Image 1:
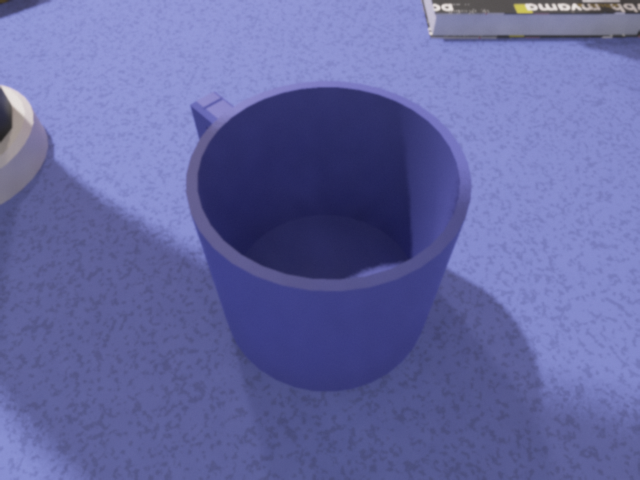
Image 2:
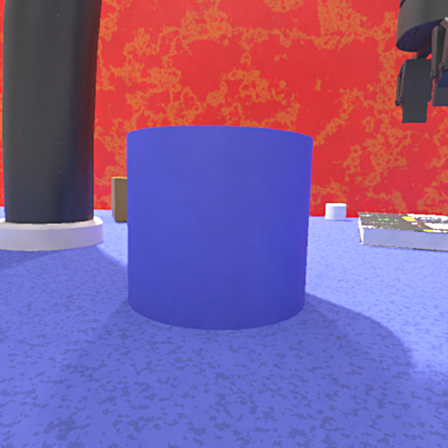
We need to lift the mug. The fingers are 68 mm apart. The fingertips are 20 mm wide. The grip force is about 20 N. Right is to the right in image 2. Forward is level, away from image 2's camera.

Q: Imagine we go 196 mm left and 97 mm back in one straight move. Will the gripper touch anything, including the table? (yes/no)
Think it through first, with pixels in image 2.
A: Path of the gripper's tip: (428, 115) to (179, 73)
Height above the table: 117 mm to 117 mm
Nothing is in the way.
Answer: no
